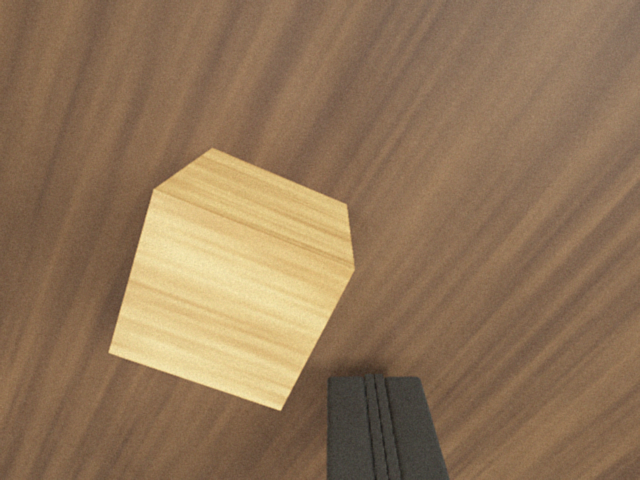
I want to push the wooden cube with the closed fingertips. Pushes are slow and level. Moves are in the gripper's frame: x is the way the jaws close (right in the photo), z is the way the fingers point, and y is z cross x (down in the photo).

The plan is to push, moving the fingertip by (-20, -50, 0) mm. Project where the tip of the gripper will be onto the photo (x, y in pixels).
(278, 221)

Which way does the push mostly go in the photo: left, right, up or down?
up

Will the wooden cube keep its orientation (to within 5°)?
No

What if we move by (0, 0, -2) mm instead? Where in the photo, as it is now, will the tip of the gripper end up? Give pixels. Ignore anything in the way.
(372, 417)

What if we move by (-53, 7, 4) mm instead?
(168, 418)

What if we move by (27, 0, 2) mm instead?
(480, 405)
